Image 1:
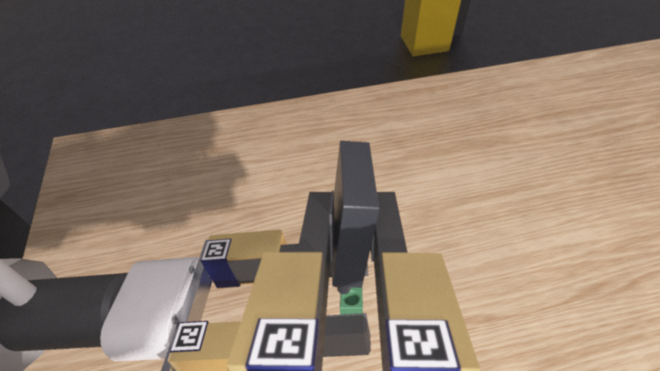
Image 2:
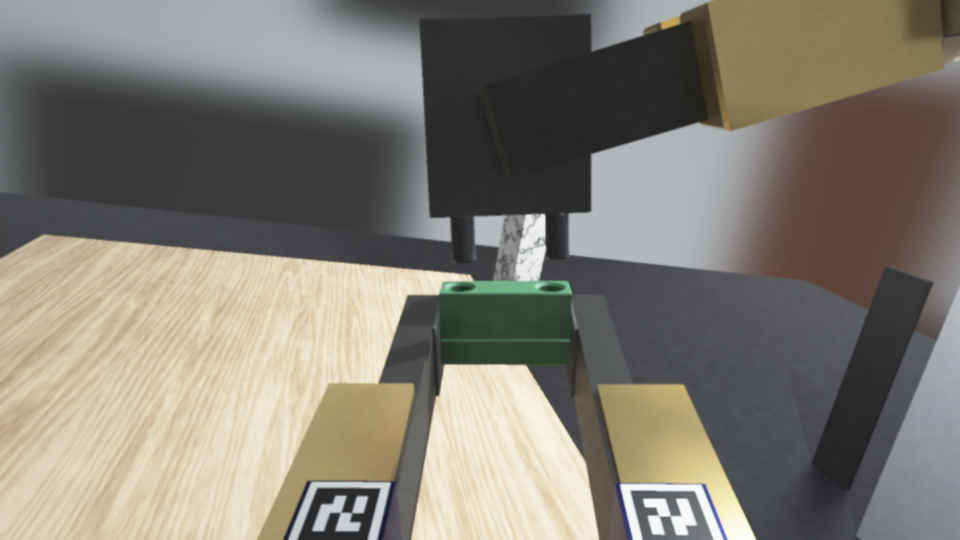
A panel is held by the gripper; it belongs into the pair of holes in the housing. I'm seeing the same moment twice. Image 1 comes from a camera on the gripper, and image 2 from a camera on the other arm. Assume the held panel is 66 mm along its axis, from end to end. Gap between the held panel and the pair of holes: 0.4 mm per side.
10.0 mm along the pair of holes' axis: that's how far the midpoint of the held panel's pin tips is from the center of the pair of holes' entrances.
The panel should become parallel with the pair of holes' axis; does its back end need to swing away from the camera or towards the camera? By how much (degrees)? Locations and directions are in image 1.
2° towards
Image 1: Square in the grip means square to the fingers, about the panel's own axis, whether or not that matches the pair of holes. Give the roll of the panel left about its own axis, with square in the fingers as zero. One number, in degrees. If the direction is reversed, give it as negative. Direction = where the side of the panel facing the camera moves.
-3
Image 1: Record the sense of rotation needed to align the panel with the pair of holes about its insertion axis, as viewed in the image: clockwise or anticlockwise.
clockwise
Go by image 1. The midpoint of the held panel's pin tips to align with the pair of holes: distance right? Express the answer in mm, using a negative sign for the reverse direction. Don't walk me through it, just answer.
5
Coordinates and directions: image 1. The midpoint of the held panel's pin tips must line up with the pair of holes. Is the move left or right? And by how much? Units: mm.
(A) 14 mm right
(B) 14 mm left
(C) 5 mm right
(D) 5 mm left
C
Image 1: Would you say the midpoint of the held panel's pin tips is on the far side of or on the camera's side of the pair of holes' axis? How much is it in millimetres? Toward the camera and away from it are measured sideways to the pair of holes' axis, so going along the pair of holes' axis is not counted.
2 mm to the camera's side
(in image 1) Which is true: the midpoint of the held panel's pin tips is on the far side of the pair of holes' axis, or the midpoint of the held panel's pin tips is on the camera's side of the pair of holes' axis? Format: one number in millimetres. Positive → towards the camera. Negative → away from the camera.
2
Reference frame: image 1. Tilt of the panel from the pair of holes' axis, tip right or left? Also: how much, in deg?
7° left
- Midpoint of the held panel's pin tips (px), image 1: (342, 267)
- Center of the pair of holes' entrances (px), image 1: (351, 276)
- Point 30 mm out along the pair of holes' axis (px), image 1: (351, 240)
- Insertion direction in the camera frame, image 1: [0.02, 0.74, 0.67]
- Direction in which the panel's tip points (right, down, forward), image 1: [-0.09, 0.75, 0.65]
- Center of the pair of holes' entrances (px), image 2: (505, 286)
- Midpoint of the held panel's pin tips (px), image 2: (510, 259)
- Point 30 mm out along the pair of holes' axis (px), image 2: (505, 189)
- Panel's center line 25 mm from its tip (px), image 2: (508, 174)
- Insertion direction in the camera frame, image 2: [0.01, 0.95, 0.30]
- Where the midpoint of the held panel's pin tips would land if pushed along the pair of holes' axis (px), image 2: (510, 291)
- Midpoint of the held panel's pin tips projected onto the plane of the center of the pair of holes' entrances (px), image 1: (342, 278)
